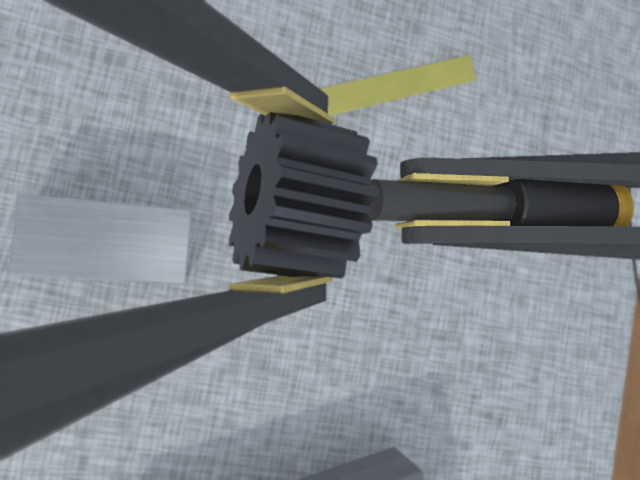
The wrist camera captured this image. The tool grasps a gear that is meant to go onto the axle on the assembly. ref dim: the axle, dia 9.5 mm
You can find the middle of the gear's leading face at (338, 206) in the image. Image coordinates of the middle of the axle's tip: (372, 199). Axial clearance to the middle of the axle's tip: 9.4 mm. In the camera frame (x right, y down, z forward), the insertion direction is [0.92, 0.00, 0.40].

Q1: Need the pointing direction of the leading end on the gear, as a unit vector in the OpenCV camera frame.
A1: [0.90, 0.15, 0.41]
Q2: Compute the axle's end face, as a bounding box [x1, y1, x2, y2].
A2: [362, 178, 383, 220]
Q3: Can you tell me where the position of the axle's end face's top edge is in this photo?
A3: (373, 178)
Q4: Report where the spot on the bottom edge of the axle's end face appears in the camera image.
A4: (371, 220)
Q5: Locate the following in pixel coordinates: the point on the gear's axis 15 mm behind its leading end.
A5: (272, 193)
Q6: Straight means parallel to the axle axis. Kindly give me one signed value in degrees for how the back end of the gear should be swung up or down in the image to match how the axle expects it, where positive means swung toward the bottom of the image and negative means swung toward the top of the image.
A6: +8.4°
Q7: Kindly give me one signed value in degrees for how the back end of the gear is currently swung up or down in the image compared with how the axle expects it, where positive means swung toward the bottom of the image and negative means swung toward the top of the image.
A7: -8.4°
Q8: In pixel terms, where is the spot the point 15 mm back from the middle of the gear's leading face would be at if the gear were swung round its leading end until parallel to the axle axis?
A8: (271, 204)
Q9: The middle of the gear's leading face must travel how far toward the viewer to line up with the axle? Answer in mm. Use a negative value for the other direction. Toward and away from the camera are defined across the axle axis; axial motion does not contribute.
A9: -2.0
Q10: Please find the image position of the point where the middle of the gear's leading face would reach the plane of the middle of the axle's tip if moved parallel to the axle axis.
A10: (376, 207)
